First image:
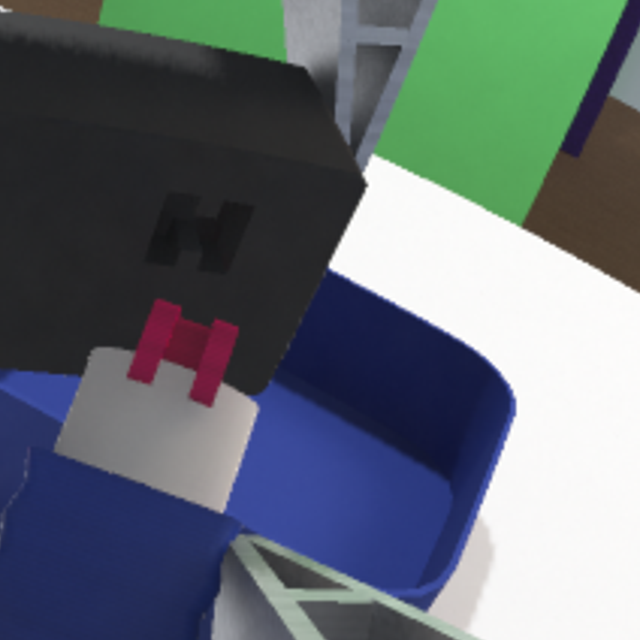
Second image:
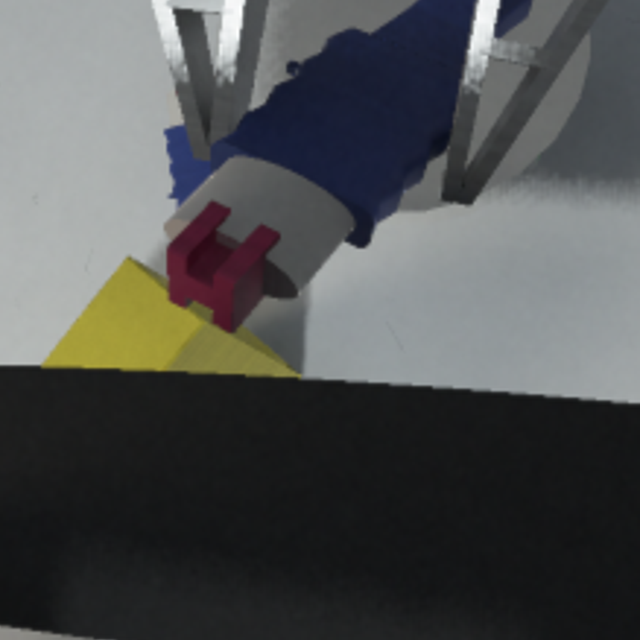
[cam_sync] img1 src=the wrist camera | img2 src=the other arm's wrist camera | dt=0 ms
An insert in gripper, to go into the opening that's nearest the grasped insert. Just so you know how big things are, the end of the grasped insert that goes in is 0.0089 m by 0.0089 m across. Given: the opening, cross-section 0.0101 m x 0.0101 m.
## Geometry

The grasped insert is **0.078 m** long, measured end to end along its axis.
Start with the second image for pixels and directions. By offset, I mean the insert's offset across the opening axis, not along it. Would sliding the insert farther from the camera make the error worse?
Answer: Yes
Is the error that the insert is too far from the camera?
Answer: Yes
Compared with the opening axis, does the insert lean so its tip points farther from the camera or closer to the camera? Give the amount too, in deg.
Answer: closer, 20.0°
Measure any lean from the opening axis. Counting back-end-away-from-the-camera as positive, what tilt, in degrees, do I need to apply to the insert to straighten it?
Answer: -20.0 degrees
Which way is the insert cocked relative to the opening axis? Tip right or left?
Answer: left
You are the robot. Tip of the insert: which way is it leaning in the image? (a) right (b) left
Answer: b
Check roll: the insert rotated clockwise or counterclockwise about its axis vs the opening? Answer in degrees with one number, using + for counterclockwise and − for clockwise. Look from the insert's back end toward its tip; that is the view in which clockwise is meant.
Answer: 9.9
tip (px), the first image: (193, 330)
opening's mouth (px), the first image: (198, 234)
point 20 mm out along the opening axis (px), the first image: (234, 358)
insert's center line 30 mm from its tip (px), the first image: (95, 596)
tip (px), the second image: (199, 292)
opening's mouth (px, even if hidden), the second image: (156, 395)
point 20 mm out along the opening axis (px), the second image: (183, 215)
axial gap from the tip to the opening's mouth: 12 mm
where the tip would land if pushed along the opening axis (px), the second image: (183, 403)
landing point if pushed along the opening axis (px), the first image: (174, 256)
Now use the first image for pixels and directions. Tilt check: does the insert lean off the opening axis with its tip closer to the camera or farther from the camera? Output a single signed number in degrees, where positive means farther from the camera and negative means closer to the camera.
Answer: -15.4
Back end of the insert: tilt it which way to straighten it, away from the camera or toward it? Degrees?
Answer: Toward the camera, 15.4°
